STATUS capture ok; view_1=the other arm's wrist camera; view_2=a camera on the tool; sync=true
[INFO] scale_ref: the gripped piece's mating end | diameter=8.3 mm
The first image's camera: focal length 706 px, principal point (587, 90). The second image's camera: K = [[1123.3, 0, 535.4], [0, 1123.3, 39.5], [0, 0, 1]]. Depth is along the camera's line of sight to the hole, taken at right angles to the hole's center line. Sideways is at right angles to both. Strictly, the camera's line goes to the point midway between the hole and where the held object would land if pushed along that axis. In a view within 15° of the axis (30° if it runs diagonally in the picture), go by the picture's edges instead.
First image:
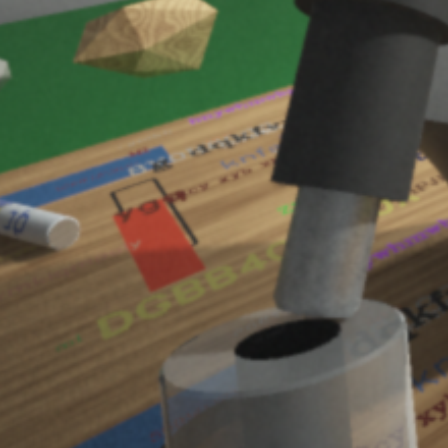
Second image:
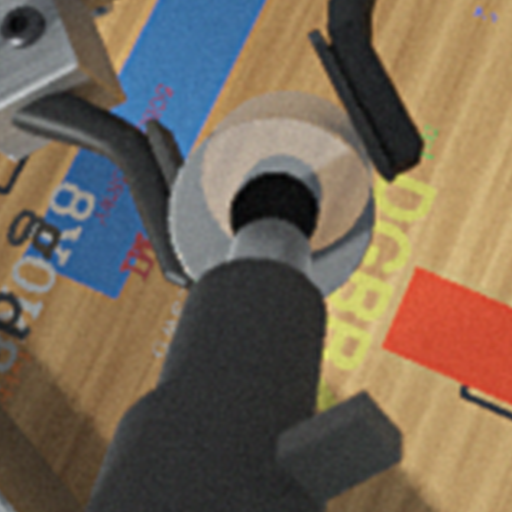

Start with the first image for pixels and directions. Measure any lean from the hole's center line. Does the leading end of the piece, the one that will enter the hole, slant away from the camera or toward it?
toward

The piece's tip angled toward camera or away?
toward

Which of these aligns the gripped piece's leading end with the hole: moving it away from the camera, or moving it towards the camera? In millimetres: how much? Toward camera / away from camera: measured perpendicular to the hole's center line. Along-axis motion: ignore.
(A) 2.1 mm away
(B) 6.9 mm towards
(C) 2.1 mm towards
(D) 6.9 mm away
C

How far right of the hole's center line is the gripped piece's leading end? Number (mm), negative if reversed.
2.5

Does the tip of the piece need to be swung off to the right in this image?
Yes.

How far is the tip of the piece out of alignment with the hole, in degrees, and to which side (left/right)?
18 degrees, left

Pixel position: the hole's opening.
(289, 338)

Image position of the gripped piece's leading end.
(314, 311)

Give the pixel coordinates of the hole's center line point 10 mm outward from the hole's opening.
(279, 235)

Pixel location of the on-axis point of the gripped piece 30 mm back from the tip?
(377, 26)

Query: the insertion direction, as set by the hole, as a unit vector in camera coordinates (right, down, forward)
[0.07, 1.00, 0.06]

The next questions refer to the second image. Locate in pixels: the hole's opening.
(274, 215)

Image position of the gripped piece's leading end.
(272, 248)

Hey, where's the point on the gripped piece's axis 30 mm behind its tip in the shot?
(223, 455)

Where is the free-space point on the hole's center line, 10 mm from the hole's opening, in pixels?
(266, 236)

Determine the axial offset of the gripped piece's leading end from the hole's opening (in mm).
1.4 mm

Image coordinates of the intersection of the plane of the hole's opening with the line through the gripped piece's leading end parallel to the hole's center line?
(273, 245)

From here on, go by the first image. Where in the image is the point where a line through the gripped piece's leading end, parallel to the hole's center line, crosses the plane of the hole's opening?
(316, 325)

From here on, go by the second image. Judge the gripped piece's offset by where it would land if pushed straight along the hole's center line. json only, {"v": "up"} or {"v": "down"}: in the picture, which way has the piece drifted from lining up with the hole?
{"v": "down"}

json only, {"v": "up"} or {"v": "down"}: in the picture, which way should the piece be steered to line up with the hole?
{"v": "up"}
